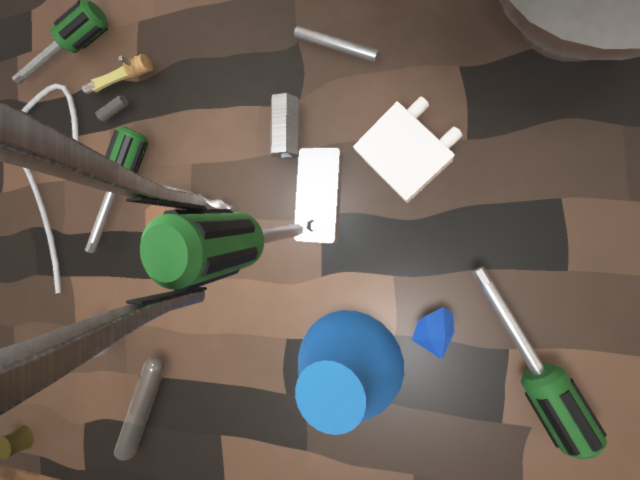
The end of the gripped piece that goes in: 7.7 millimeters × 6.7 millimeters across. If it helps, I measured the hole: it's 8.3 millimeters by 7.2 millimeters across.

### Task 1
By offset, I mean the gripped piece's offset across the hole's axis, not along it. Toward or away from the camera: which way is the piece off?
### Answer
Toward the camera
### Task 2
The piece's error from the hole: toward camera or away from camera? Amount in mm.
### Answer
Toward camera, 1.3 mm.
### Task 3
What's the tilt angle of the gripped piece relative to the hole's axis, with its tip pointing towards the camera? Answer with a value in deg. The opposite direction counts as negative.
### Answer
0
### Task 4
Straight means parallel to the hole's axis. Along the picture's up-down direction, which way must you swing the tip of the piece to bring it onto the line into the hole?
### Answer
Downward
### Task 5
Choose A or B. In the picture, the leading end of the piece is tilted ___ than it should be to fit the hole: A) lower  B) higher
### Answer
B
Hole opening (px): [311, 225]
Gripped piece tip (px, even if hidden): [298, 229]
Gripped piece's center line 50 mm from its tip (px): [261, 236]
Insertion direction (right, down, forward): [0.29, 0.00, 0.96]
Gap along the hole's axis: 29.1 mm
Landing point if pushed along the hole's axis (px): [312, 230]
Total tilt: 5°
